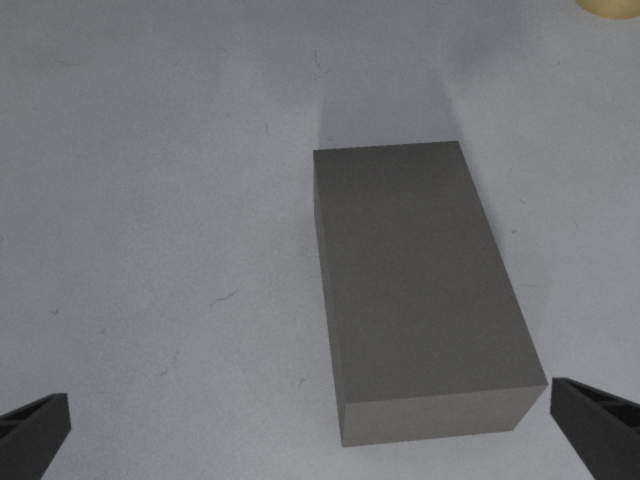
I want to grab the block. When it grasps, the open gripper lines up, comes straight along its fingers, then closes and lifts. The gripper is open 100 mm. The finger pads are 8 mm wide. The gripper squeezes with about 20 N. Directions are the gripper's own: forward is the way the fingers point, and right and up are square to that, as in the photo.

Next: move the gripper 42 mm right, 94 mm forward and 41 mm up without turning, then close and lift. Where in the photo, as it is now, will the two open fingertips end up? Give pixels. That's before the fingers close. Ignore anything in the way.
[283, 168] and [560, 162]

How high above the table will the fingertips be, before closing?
61 mm

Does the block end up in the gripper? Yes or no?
No
